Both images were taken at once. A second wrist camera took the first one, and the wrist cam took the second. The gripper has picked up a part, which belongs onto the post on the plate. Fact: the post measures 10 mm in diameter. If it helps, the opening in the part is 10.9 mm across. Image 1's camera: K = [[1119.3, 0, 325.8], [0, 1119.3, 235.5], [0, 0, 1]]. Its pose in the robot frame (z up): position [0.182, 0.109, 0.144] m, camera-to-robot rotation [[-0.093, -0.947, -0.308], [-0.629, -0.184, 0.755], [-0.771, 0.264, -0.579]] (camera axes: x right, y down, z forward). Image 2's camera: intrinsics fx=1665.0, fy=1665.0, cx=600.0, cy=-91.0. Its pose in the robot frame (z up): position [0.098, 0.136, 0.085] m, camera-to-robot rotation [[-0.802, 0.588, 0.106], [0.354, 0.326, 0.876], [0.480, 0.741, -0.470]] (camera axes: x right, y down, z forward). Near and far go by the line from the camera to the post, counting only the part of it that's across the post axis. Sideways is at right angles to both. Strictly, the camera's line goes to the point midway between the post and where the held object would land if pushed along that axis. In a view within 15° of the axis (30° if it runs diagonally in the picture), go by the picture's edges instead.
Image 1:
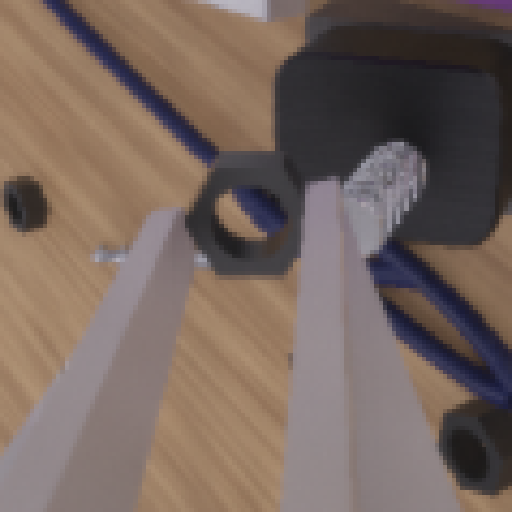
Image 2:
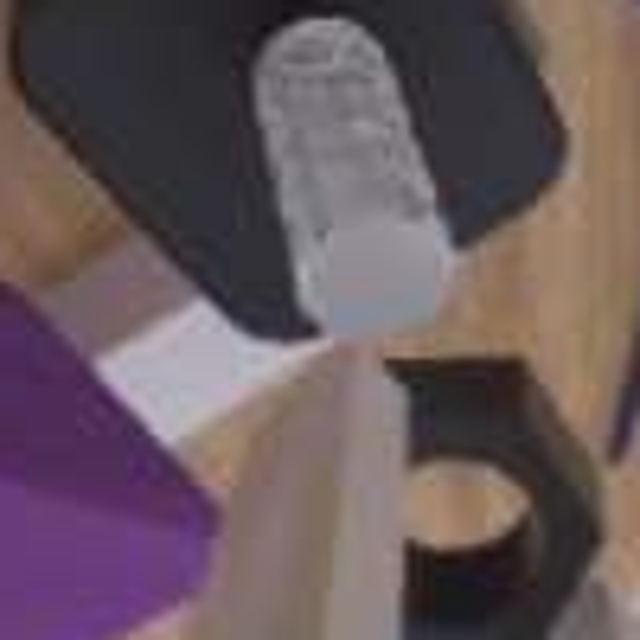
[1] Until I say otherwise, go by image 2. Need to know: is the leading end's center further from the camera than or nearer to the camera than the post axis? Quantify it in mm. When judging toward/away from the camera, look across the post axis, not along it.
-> 14 mm further
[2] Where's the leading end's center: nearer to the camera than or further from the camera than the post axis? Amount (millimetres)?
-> 14 mm further
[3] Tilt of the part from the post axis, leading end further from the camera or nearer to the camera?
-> Further
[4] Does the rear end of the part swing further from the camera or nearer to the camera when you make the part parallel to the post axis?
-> Further
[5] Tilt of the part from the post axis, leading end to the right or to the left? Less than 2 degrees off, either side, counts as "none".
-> Right
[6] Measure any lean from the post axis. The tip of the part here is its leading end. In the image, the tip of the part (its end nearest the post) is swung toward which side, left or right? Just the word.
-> right
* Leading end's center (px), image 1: (253, 203)
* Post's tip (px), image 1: (350, 229)
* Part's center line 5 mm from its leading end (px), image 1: (251, 215)
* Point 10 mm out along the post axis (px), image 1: (327, 257)
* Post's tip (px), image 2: (379, 281)
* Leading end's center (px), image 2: (453, 470)
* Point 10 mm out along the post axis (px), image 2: (409, 390)
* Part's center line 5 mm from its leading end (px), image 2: (452, 513)
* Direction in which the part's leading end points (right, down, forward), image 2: [-0.07, -0.19, 0.98]
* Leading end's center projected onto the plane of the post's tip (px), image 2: (443, 437)
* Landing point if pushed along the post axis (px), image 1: (261, 196)
